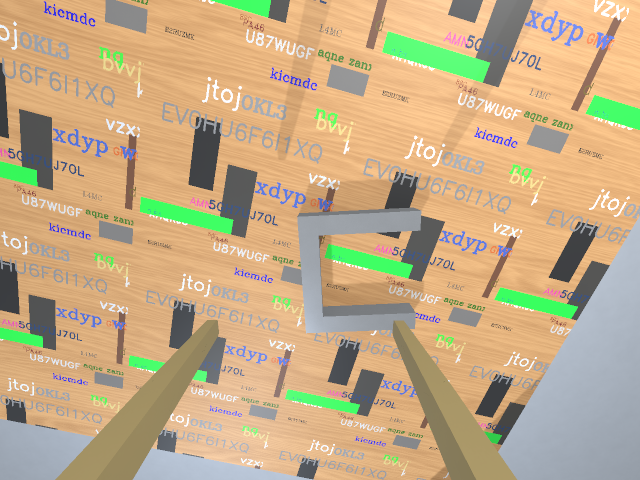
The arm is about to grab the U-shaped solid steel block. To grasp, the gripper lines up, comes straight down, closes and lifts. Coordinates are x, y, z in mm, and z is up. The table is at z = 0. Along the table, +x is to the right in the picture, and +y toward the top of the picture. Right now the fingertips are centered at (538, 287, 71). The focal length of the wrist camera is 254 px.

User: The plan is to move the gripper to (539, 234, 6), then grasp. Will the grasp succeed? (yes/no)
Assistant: no
